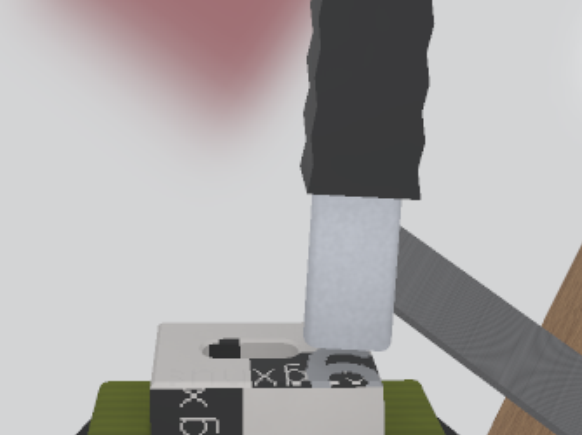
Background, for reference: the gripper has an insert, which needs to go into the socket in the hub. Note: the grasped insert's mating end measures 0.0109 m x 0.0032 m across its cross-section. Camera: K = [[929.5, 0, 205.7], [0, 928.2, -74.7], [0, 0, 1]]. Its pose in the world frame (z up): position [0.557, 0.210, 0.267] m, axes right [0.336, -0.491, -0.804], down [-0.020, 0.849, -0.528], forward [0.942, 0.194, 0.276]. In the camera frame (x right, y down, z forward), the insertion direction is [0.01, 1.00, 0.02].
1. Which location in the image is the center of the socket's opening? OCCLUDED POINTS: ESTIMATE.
(250, 348)
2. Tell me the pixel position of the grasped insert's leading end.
(346, 342)
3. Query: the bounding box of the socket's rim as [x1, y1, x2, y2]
[202, 339, 298, 357]
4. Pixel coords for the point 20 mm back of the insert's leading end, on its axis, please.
(357, 186)
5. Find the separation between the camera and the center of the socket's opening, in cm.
12.9 cm
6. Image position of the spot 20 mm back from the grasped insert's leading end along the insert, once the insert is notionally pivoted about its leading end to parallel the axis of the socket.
(345, 182)
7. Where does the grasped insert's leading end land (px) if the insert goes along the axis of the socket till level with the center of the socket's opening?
(346, 355)
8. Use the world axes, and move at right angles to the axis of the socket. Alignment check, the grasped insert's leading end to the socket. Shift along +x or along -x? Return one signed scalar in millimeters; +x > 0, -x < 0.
-2
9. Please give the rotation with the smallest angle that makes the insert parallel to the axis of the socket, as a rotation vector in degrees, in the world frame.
[-5, 2, 2]
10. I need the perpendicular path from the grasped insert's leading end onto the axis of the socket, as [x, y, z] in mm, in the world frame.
[-1.9, 6.3, 10.0]
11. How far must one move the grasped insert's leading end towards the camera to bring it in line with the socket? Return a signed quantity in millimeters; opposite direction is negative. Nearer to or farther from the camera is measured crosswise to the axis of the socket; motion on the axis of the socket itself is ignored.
-1
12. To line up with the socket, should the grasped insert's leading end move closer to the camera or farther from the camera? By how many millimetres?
1 mm farther
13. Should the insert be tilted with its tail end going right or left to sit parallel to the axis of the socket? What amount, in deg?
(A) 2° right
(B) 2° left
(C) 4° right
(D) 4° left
D
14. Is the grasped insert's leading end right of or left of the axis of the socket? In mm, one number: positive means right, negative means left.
12
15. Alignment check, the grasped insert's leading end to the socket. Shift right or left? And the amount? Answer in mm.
12 mm left
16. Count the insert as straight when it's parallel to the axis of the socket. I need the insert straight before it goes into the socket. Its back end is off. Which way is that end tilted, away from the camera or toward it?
Toward the camera.
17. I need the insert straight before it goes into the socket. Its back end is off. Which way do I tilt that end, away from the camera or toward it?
Away from the camera.
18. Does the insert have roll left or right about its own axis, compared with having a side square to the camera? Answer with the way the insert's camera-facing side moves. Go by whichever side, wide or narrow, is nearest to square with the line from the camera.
right
